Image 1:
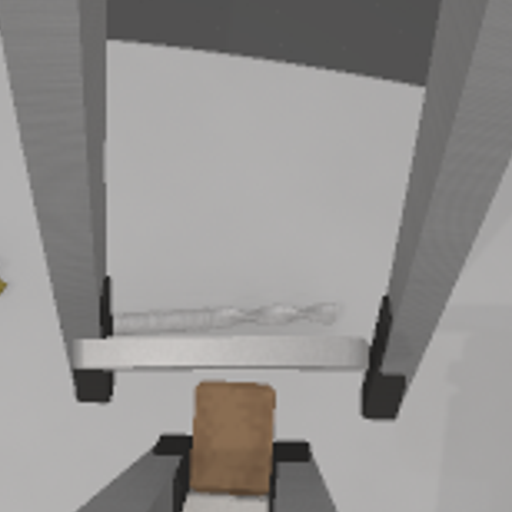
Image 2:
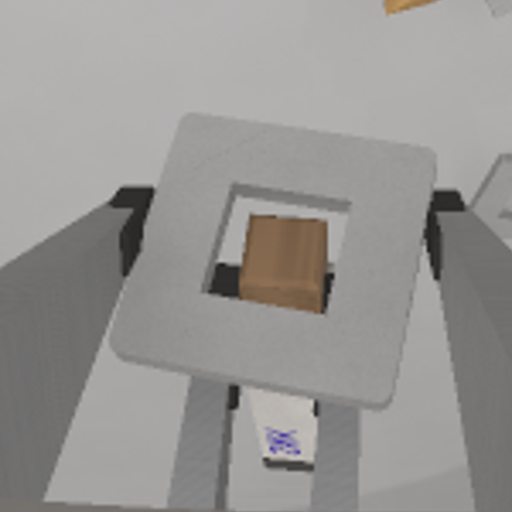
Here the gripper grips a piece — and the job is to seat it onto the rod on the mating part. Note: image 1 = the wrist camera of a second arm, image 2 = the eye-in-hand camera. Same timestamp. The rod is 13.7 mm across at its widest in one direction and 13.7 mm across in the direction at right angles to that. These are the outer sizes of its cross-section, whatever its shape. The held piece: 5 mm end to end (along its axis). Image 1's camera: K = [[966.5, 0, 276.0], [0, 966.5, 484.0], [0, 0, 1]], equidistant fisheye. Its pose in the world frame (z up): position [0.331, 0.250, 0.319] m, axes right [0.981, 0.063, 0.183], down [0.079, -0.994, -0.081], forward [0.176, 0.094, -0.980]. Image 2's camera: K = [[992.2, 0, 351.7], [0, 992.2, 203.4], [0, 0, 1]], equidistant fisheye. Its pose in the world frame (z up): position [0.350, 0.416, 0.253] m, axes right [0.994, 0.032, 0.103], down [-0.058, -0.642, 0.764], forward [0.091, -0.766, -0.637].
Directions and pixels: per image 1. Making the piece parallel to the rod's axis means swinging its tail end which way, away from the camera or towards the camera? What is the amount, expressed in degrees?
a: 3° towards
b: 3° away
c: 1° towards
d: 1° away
b
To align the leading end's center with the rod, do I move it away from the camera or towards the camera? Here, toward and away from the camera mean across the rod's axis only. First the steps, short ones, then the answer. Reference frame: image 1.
Image 1: leading end at [236, 369], rod at [237, 383]
Image 2: leading end at [279, 258], rod at [283, 248]
Let g be the gap along the axis, d the offset away from image 1's camera, and s the offset to the right in image 1
s ≈ -0.3 mm
In image 1 it looks 2.4 mm out along the axis: 1.0 g - 0.04 d = 2.4
In image 2 it looks -1.7 mm out along the axis: 0.48 g + 0.87 d - 0.13 s = -1.7
Solving: g = 2.3 mm, d = -3.3 mm
Final answer: Away
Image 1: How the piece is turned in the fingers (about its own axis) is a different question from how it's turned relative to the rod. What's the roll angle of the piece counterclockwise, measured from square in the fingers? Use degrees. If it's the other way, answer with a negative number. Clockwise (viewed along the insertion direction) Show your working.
Across its leading end, its midline runs from [112, 370] to [367, 370]
Square in the fingers, that would run from [107, 369] to [365, 370]
So it's rolled about 11° clockwise
Final answer: -11
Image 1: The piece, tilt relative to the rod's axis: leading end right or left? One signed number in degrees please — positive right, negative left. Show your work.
Leading end at [236, 369]
10 mm back along its center line: [237, 312]
If it were straight, that would be at [240, 312]
The difference has a component of 3.1 px left
At about 5.75 px/mm, that's 3.1 / 5.75 = 0.5 mm
Its tail end leans asin(0.5 / 10) = 3° that way, so its leading end points right
Final answer: 3
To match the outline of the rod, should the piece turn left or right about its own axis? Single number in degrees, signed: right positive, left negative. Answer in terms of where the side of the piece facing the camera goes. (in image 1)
7
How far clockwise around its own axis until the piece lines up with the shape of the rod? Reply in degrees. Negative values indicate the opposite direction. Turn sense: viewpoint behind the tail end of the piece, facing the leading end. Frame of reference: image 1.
-7
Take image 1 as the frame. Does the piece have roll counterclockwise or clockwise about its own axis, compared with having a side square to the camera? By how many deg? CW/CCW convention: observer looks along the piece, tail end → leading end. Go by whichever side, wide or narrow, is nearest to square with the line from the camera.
10° clockwise
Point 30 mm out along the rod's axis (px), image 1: [247, 217]
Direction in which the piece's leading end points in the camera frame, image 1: [0.00, 0.99, 0.11]
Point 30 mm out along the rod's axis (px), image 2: [273, 146]
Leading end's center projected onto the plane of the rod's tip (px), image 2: [280, 265]
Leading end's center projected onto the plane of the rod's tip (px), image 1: [236, 382]
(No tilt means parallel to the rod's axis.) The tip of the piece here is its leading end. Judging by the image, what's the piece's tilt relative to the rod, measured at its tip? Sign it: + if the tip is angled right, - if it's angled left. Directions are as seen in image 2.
3°
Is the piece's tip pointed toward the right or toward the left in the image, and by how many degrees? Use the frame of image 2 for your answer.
Toward the right, 3°
